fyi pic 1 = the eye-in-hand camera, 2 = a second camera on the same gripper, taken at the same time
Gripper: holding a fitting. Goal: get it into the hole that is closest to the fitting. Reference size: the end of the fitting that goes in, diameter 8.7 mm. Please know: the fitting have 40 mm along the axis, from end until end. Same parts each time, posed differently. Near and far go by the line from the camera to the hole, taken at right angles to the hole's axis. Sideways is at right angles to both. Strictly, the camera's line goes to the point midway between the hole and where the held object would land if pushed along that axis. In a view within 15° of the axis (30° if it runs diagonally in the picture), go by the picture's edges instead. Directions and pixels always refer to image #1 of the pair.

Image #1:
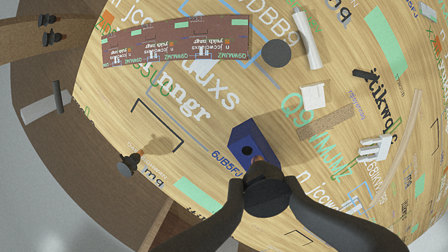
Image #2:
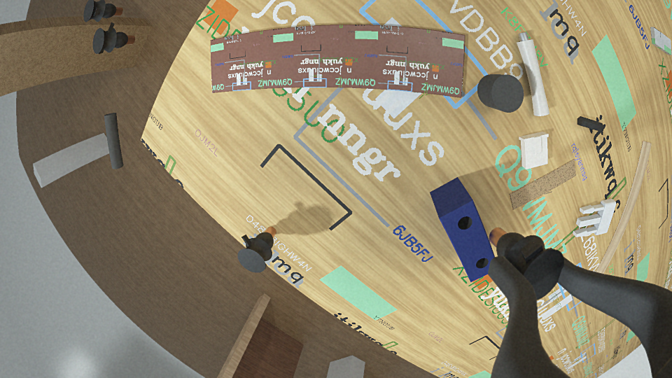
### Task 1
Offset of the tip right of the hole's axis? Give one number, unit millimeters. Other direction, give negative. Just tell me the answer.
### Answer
8.0
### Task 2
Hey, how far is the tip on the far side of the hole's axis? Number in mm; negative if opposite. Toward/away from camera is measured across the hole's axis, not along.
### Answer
-8.6
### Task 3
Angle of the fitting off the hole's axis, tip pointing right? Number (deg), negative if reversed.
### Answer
-6
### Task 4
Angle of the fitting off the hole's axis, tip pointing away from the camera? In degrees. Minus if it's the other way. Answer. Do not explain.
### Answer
11
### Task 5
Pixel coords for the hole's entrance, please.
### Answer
(247, 150)
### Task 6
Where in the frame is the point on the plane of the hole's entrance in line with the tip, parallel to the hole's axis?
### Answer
(257, 141)

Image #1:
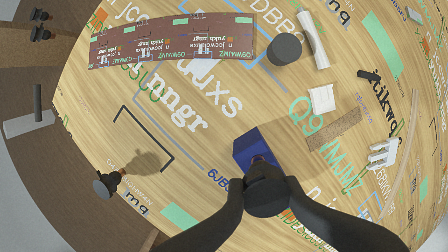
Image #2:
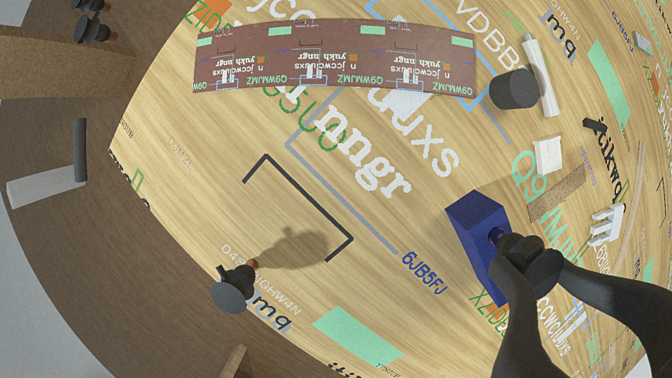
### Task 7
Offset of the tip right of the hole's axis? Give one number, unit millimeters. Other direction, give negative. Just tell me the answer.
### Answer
0.0
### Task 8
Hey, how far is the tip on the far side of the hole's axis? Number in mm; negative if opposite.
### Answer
0.0
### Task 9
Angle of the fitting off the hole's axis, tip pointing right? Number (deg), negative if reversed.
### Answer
0
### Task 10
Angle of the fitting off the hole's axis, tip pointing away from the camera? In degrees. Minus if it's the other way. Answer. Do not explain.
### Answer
0
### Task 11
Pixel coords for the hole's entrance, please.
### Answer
(257, 160)
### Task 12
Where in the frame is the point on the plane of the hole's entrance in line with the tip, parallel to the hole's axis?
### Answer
(257, 160)

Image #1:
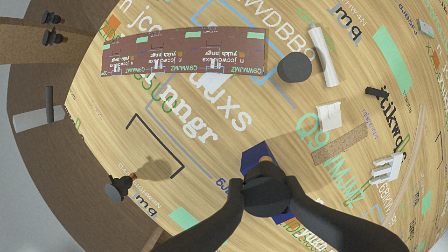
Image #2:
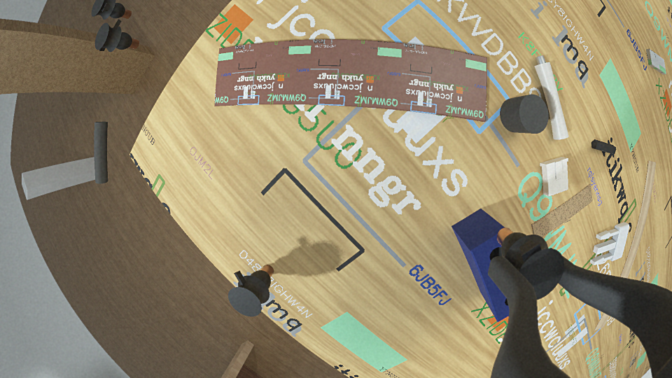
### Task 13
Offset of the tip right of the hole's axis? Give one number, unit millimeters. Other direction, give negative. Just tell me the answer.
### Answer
2.9
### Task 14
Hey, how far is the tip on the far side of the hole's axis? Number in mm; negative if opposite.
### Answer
-11.6
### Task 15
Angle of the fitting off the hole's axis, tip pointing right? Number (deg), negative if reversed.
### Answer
5
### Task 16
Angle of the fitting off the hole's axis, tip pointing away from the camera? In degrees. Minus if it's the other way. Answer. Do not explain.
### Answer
2
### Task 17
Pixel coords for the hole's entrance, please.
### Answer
(263, 175)
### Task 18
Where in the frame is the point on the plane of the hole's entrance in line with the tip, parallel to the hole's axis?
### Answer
(265, 160)

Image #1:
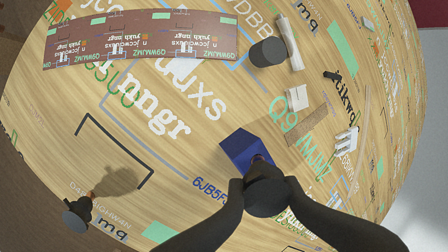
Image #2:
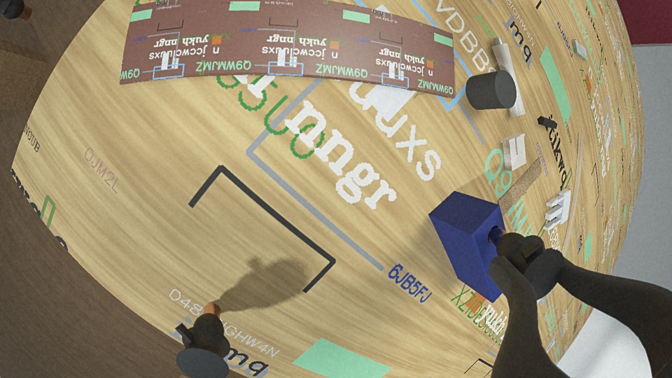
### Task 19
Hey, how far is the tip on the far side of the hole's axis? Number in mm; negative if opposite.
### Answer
0.0
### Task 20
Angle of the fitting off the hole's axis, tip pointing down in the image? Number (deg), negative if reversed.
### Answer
-15
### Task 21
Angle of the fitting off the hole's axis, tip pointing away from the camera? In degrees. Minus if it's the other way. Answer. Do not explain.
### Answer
14
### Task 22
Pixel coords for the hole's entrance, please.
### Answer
(256, 160)
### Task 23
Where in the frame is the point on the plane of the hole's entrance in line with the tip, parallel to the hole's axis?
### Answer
(256, 160)
